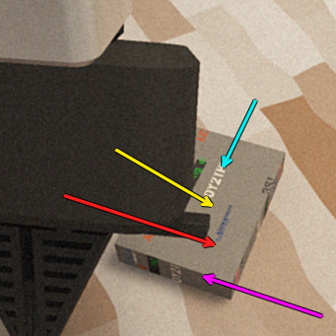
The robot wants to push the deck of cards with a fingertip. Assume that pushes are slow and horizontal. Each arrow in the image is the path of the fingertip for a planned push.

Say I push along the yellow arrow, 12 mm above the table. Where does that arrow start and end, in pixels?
From (116, 150) to (210, 204)

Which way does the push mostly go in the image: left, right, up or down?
right

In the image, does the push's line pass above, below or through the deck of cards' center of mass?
Through it

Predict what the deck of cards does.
It slides along with almost no turn.
